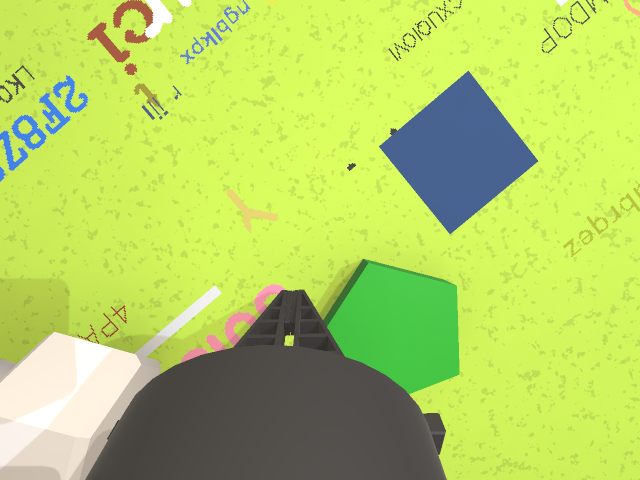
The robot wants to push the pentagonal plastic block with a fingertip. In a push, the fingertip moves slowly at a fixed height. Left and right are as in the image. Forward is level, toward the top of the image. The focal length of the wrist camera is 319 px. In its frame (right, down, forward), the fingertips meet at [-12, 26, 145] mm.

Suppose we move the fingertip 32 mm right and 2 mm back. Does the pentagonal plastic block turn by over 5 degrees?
Yes.

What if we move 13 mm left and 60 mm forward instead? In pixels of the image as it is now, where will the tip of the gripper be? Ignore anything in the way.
[263, 161]

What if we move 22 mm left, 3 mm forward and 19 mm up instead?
[233, 299]
